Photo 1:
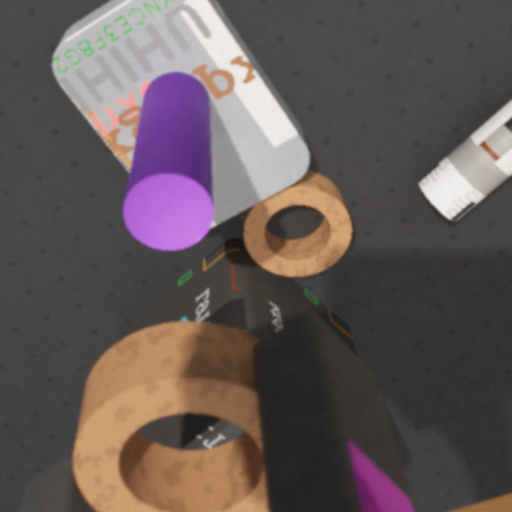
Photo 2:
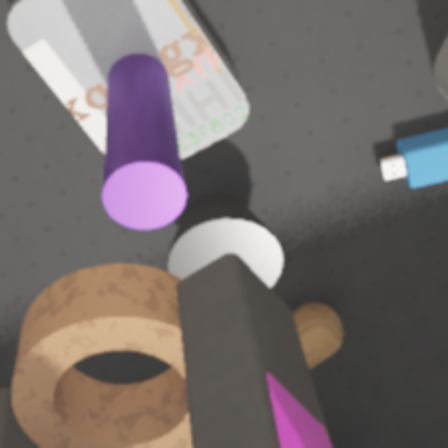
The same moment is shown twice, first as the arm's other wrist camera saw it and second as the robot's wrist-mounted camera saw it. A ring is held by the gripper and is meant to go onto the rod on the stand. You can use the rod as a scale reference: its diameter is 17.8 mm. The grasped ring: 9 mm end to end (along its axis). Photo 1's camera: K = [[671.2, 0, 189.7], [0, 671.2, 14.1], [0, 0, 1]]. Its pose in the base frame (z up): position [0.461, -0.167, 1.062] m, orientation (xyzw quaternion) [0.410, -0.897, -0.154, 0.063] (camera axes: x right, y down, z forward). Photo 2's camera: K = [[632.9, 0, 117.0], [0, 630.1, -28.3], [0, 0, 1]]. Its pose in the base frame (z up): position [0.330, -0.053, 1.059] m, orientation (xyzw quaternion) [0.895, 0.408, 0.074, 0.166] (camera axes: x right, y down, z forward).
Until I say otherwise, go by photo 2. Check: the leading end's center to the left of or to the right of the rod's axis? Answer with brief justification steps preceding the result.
Leading end at [121, 340], rod at [144, 196]
Gap along the axis ≈ 38.4 mm
Pushed straight on, it lands at [121, 176]
Its miss has a component of 22.5 px to the left
Scale that way ≈ 4.7 px/mm
Offset = 22.5 / 4.7 = 4.8 mm
Answer: Left

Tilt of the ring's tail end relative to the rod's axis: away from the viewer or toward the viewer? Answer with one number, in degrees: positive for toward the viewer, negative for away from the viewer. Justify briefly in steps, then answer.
If it were straight, the ring would be seen about 51° from end-on
It's seen about 50° from end-on
Its tail end leans 51 - 50 = 1° toward the viewer, so its leading end points away from the viewer
Answer: 1

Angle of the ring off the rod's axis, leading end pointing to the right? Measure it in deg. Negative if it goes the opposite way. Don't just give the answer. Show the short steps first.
Leading end at [121, 340]
10 mm back along its center line: [121, 403]
If it were straight, that would be at [122, 404]
The difference has a component of 0.3 px to the left
At about 7.14 px/mm, that's 0.3 / 7.14 = 0.0 mm
Its tail end leans asin(0.0 / 10) = 0° that way
Answer: 0

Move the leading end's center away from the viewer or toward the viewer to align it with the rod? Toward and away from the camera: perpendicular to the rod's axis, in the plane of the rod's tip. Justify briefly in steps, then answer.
Photo 2: leading end at [121, 340], rod at [144, 196]
Photo 1: leading end at [191, 403], rod at [168, 212]
Let g be the gap along the axis, d the offset away from photo 2's camera, and s the offset to the right in photo 2
s ≈ -4.8 mm
In photo 2 it looks 20.9 mm out along the axis: 0.65 g + 0.76 d + 0.02 s = 20.9
In photo 1 it looks 26.3 mm out along the axis: 0.58 g - 0.81 d + 0.08 s = 26.3
Solving: g = 38.5 mm, d = -5.3 mm
Answer: Away
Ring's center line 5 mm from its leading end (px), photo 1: [190, 435]
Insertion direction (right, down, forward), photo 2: [0.00, -0.36, 0.93]
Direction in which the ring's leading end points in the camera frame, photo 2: [0.01, -0.34, 0.94]
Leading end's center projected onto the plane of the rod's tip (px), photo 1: [193, 234]
